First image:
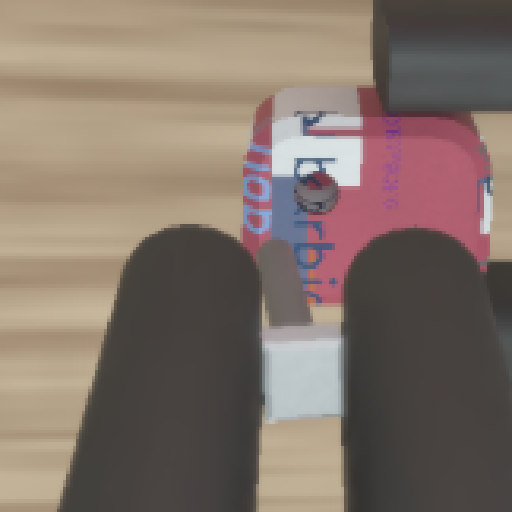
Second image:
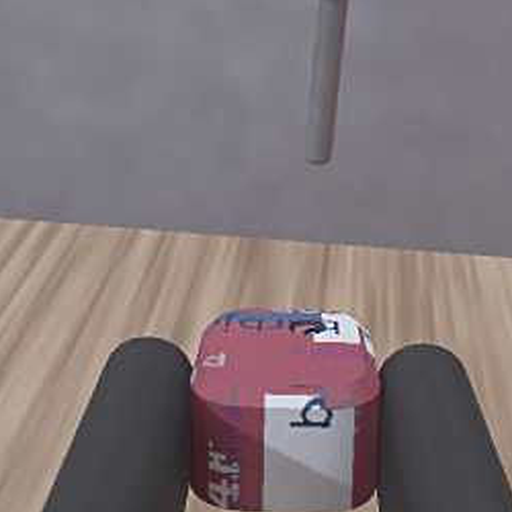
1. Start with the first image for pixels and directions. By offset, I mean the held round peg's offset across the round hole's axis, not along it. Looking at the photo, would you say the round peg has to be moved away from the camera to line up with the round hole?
Yes
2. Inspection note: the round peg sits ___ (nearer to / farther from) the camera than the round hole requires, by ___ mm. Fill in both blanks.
Nearer to, 0.8 mm
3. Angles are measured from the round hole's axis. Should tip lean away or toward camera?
toward
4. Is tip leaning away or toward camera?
away
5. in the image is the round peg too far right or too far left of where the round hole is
too far left
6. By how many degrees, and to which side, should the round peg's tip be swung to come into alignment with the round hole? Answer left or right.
5 degrees, right
